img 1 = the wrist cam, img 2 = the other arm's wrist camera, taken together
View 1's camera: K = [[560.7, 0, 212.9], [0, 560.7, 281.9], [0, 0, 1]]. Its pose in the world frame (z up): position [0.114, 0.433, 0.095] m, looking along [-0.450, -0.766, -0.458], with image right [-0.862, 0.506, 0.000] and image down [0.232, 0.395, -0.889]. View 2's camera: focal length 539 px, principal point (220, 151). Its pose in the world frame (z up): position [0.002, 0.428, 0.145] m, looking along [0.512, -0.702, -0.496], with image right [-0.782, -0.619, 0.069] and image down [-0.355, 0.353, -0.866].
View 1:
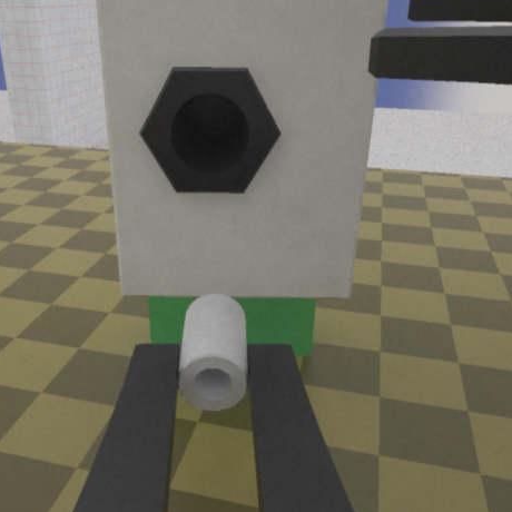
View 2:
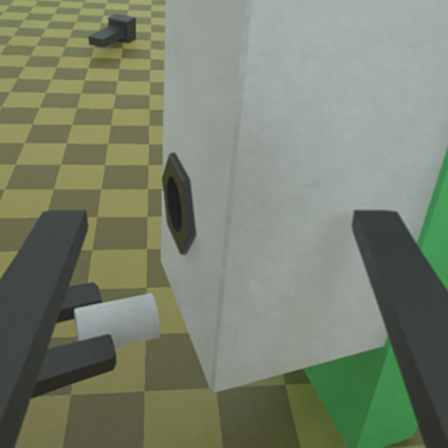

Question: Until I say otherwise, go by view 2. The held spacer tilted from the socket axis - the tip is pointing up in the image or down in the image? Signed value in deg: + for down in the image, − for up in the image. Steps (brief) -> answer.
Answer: Tip at (154, 315)
10 mm back along its center line: (114, 324)
If it were straight, that would be at (114, 324)
The difference has a component of 0.0 px down in the image
At about 4.27 px/mm, that's 0.0 / 4.27 = 0.0 mm
Its back end leans asin(0.0 / 10) = 0° that way
Answer: 0

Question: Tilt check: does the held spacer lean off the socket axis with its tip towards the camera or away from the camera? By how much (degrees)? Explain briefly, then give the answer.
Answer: Tip at (154, 315)
10 mm back along its center line: (114, 324)
If it were straight, that would be at (114, 324)
The difference has a component of 0.0 px away from the camera
At about 0.55 px/mm, that's 0.0 / 0.55 = 0.0 mm
Its back end leans asin(0.0 / 10) = 0° that way
Answer: 0°

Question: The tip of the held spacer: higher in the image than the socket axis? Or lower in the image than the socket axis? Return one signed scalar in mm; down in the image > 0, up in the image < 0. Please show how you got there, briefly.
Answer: Tip at (154, 315), socket at (174, 204)
Gap along the axis ≈ 4.4 mm
Pushed straight in, it lands at (171, 311)
Its miss has a component of 104.5 px down in the image
Scale that way ≈ 4.29 px/mm
Offset = 104.5 / 4.29 = 24.4 mm
Answer: 24.4

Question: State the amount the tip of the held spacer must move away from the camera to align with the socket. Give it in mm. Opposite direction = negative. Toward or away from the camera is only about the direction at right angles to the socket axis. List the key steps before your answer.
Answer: View 2: tip at (154, 315), socket at (174, 204)
View 1: tip at (215, 319), socket at (209, 134)
Let g be the gap along the axis, d the offset away from view 2's camera, and s the offset downward in view 2
s ≈ 24.4 mm
In view 2 it looks 8.6 mm out along the axis: 0.97 g + 0.23 d - 0.02 s = 8.6
In view 1 it looks 32.0 mm out along the axis: 0.22 g + 0.75 d + 0.62 s = 32.0
Solving: g = 4.3 mm, d = 21.2 mm
Answer: -21.2
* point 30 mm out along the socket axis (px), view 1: (202, 193)
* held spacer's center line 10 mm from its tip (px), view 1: (214, 351)
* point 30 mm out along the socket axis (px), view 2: (33, 225)
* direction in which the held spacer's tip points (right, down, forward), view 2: [0.94, -0.11, 0.33]
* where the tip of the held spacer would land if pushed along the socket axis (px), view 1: (215, 307)

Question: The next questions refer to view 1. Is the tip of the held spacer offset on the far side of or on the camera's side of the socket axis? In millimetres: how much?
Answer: 32.1 mm to the far side
